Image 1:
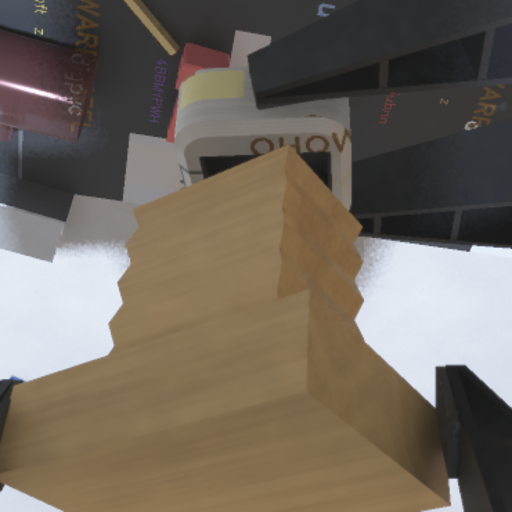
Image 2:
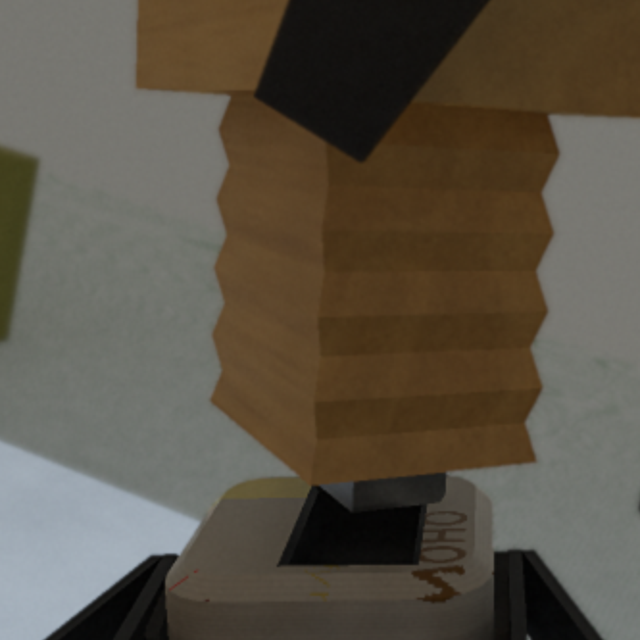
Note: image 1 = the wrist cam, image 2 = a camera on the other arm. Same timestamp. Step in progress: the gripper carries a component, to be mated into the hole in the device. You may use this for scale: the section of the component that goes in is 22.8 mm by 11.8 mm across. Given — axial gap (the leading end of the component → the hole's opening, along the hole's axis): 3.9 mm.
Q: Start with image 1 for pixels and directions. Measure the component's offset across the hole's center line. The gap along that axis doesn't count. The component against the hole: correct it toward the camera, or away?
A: toward the camera
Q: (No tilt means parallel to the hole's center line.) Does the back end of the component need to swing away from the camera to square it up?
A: Yes
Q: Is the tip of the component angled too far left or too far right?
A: Too far right
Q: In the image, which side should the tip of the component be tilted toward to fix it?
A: Left
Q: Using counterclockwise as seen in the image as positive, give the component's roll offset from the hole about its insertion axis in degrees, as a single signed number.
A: 29
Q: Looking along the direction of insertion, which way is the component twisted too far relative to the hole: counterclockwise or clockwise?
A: counterclockwise
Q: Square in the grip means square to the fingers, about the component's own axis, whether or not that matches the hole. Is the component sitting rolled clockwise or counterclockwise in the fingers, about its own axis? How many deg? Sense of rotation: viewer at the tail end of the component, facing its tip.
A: 29 deg counterclockwise
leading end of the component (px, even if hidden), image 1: (250, 194)
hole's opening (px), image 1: (267, 177)
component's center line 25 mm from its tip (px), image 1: (241, 296)
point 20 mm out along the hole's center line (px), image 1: (266, 259)
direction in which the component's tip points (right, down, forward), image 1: [0.03, -0.75, 0.66]
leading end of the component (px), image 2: (360, 479)
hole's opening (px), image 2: (360, 520)
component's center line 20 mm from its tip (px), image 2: (368, 320)
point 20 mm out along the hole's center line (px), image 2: (354, 359)
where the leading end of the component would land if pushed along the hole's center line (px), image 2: (361, 509)
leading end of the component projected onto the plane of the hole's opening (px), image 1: (251, 179)
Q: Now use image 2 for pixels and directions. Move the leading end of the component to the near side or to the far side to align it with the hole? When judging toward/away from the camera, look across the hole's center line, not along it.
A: near side
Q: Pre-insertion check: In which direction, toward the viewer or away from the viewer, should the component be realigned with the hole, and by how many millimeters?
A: Toward the viewer, 3.5 mm
